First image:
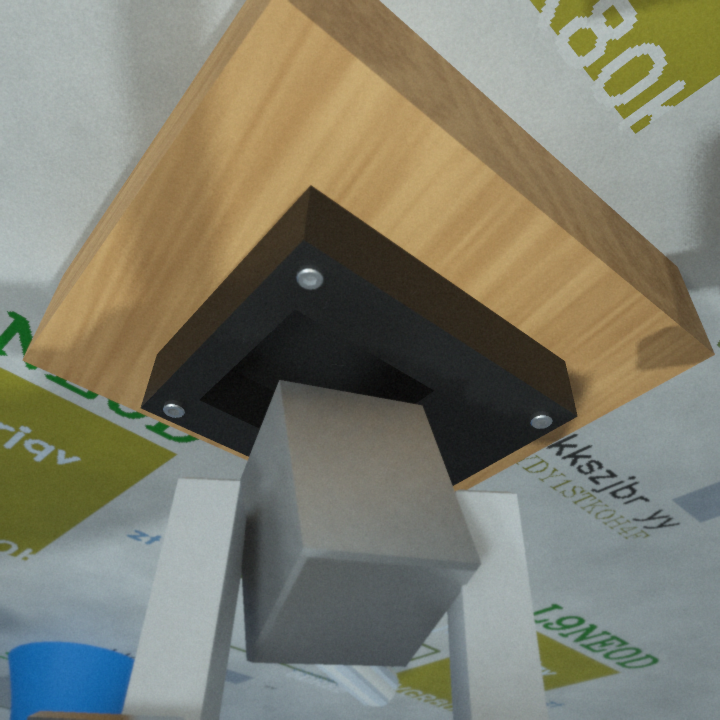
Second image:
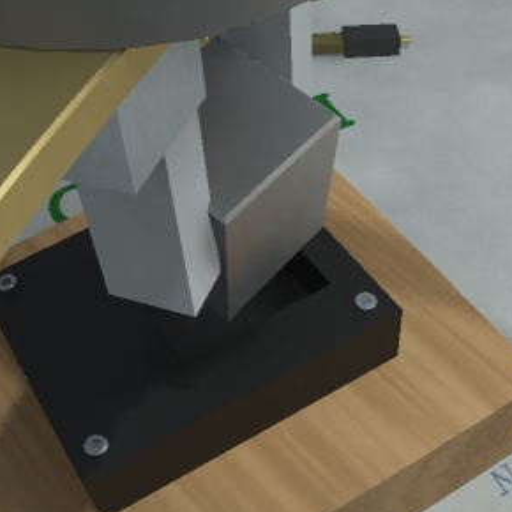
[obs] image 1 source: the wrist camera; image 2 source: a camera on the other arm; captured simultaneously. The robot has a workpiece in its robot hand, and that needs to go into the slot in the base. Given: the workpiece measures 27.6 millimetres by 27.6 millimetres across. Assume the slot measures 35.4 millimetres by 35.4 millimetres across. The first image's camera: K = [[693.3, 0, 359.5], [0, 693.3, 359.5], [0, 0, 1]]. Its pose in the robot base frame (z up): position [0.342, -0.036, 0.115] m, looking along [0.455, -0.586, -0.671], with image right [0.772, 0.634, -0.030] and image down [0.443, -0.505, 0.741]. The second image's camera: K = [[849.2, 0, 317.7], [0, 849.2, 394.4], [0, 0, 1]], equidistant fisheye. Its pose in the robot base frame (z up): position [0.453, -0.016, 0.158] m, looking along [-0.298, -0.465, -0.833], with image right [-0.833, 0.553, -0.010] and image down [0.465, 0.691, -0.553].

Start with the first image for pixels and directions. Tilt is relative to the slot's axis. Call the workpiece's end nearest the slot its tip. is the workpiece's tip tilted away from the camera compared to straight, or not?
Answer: yes

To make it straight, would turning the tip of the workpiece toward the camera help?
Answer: Yes

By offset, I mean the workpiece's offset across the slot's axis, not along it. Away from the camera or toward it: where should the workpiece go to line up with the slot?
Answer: Away from it

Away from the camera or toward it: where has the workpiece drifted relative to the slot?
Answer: Toward it

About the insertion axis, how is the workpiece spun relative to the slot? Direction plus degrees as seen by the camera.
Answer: CCW 17°

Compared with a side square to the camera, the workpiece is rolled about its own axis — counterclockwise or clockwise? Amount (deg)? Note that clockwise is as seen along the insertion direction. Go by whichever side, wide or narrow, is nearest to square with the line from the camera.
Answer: clockwise, 28°

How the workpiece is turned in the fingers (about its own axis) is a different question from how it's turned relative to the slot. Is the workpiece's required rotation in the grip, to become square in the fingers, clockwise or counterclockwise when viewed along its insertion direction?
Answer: Counterclockwise

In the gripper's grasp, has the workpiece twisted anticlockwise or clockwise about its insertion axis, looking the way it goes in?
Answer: Clockwise

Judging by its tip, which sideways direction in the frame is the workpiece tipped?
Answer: Left

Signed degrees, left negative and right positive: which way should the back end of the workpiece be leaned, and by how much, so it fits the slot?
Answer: -11°

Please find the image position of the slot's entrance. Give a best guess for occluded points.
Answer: (314, 395)

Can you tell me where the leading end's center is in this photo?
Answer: (327, 444)

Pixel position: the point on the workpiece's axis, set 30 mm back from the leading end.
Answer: (354, 580)

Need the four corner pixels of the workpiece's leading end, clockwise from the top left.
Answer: (282, 381), (415, 405), (365, 497), (241, 483)

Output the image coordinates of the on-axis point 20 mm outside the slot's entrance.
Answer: (307, 476)

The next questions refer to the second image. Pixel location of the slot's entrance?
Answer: (216, 268)

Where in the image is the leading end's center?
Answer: (223, 232)

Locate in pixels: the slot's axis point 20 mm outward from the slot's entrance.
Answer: (206, 200)

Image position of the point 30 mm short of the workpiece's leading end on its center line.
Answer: (221, 143)

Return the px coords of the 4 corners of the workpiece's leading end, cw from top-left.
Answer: (130, 238), (220, 156), (316, 228), (228, 317)

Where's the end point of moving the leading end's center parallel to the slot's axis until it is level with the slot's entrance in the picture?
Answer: (231, 285)

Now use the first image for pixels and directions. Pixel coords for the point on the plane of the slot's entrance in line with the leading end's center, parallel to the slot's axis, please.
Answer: (331, 381)

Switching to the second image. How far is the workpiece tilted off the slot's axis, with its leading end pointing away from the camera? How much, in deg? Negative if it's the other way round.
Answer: 15

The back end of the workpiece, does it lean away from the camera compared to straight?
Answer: No

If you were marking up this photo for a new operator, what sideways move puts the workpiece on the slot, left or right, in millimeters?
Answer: Left, 2.5 mm

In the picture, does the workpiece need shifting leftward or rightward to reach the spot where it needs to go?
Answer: It needs shifting leftward.
